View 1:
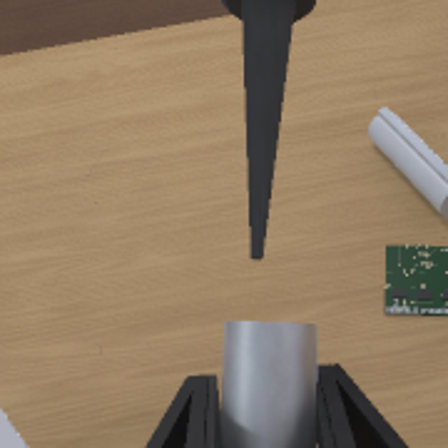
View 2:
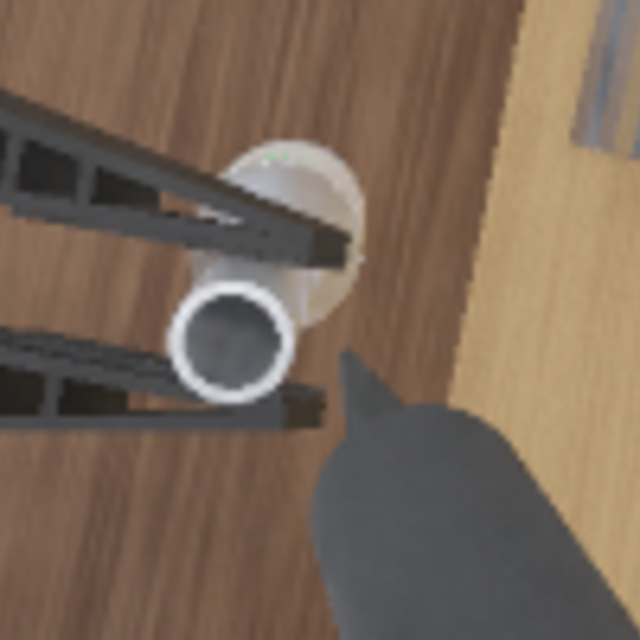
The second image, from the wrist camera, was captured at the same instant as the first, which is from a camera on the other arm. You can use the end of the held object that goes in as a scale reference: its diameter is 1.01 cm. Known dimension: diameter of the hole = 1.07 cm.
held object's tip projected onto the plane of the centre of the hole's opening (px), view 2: (350, 338)
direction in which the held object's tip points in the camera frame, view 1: [-0.05, 0.93, -0.36]
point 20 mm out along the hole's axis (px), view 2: (212, 382)
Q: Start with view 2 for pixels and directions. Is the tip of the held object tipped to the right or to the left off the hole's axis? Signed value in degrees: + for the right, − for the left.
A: -9
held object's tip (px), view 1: (256, 258)
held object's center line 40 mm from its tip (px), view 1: (266, 45)
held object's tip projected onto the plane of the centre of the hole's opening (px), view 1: (254, 325)
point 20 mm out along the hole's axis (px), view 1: (273, 187)
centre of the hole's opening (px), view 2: (231, 342)
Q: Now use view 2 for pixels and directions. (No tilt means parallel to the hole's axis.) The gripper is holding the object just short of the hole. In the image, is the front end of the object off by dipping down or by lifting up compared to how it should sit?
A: up
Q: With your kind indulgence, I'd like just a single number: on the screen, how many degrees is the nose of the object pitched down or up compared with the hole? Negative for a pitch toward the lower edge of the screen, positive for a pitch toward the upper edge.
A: +2°
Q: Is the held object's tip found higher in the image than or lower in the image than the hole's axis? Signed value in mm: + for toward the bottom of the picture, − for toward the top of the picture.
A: -0.3
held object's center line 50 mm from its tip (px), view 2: (422, 513)
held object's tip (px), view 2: (347, 358)
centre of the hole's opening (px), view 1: (270, 323)
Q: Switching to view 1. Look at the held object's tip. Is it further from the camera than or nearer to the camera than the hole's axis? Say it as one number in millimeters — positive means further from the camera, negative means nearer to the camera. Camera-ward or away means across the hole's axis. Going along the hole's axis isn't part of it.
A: 12.7
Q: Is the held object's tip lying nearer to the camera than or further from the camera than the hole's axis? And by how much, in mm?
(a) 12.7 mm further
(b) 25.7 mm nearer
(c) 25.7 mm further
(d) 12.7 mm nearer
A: a
